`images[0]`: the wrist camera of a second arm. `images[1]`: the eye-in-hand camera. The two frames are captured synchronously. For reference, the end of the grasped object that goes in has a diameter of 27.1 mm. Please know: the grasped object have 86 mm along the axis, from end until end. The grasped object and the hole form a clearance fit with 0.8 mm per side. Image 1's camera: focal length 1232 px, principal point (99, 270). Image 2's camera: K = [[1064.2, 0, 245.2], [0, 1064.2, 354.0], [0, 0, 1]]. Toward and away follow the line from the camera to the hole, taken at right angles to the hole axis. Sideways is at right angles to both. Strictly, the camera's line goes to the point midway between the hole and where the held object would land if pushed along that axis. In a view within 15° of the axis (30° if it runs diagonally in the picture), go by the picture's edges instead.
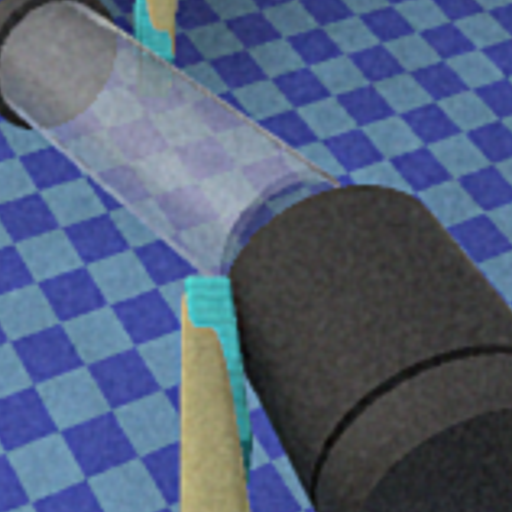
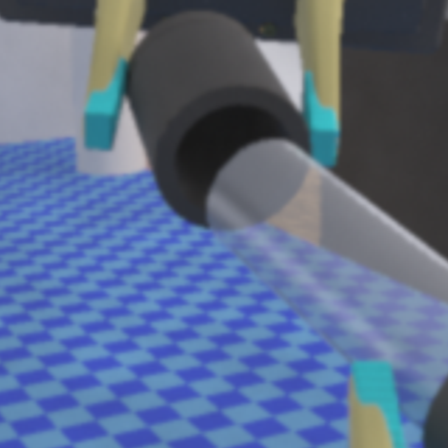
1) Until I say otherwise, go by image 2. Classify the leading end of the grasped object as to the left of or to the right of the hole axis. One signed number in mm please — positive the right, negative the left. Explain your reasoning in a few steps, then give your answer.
Tip at (256, 193), hole at (234, 161)
Gap along the axis ≈ 13.9 mm
Pushed straight in, it lands at (242, 165)
Its miss has a component of 6.2 px to the right
Scale that way ≈ 4.26 px/mm
Offset = 6.2 / 4.26 = 1.5 mm
Answer: 1.5
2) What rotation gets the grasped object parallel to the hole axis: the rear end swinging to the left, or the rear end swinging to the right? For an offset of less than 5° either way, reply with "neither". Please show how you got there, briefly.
Tip at (256, 193)
50 mm back along its center line: (392, 308)
If it were straight, that would be at (319, 321)
The difference has a component of 71.6 px to the right
At about 5.23 px/mm, that's 71.6 / 5.23 = 13.7 mm
Its rear end leans asin(13.7 / 50) = 16° that way, so its tip points to the left
Answer: Left
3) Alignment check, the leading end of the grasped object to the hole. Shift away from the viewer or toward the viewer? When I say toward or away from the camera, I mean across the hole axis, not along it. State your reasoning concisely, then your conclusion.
Image 2: tip at (256, 193), hole at (234, 161)
Image 1: tip at (288, 243), hole at (333, 284)
Let g be the gap along the axis, d the offset away from image 2's camera, and s the offset to the right in image 2
s ≈ 1.4 mm
In image 2 it looks 8.8 mm out along the axis: 0.5 g + 0.86 d = 8.8
In image 1 it looks 9.9 mm out along the axis: 0.7 g - 0.37 d + 0.61 s = 9.9
Solving: g = 14.0 mm, d = 2.1 mm
Answer: Toward
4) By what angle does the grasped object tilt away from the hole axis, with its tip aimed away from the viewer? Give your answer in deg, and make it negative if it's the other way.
-9
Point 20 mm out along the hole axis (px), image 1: (288, 216)
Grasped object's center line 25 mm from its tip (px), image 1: (202, 176)
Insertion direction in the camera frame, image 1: [0.24, 0.58, -0.78]
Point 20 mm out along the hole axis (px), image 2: (254, 203)
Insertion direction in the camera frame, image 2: [-0.23, -0.60, 0.77]
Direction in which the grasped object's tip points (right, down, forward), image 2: [-0.52, -0.55, 0.66]
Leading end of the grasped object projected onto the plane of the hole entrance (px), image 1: (319, 292)
